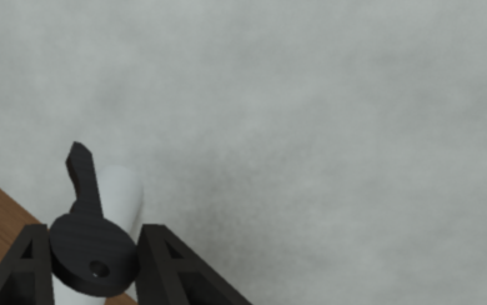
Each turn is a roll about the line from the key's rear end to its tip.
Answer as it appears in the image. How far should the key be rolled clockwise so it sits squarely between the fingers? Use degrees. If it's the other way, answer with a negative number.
-15
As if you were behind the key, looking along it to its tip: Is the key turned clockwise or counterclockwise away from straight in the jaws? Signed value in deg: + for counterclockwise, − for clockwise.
-15
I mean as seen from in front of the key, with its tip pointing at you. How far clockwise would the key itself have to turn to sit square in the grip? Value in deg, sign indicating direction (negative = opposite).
15
